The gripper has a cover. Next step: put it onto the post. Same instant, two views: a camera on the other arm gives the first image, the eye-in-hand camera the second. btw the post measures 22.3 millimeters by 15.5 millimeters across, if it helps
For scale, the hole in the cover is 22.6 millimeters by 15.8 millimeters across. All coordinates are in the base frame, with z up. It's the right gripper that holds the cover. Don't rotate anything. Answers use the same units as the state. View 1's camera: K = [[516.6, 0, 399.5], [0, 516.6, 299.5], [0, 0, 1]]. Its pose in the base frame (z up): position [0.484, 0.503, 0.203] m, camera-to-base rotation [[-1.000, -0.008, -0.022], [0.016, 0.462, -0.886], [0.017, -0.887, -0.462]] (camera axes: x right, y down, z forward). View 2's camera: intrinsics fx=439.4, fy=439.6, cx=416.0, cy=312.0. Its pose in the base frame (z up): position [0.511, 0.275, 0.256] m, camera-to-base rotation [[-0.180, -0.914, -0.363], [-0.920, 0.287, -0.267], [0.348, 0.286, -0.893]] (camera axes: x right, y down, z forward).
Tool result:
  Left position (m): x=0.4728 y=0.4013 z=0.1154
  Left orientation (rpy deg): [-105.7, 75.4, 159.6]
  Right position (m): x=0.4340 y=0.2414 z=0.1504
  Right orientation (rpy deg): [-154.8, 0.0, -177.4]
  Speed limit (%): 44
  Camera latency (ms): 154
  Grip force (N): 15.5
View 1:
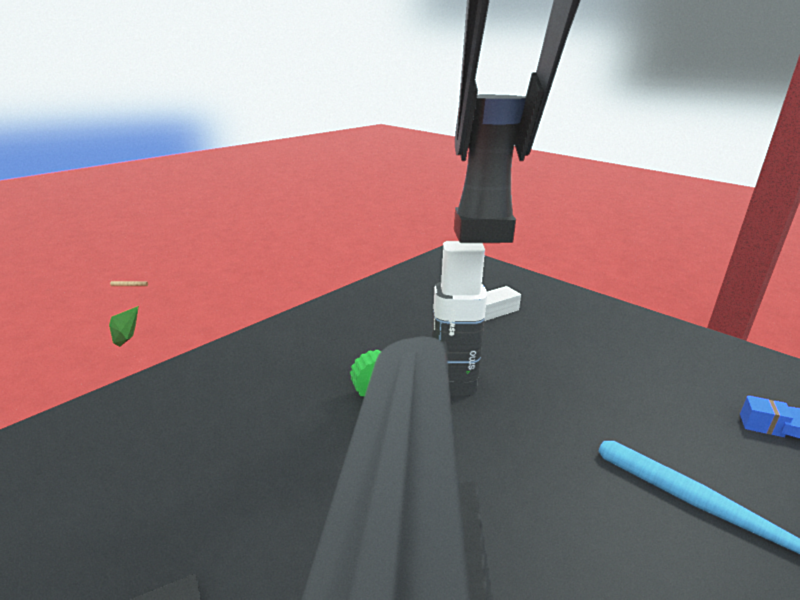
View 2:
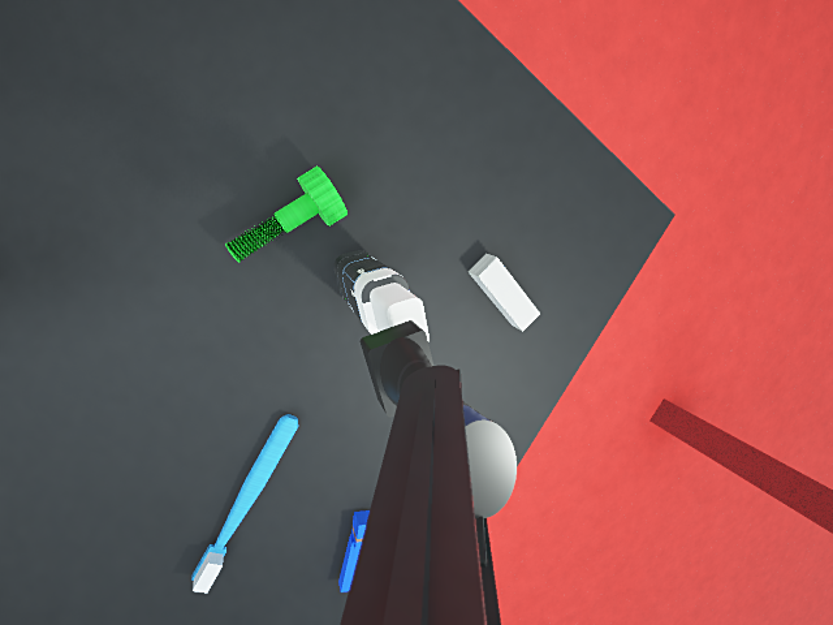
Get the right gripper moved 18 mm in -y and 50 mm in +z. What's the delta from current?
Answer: x=0.0000 y=-0.0180 z=0.0500
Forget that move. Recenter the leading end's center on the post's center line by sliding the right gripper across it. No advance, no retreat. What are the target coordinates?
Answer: x=0.4418 y=0.2306 z=0.1504
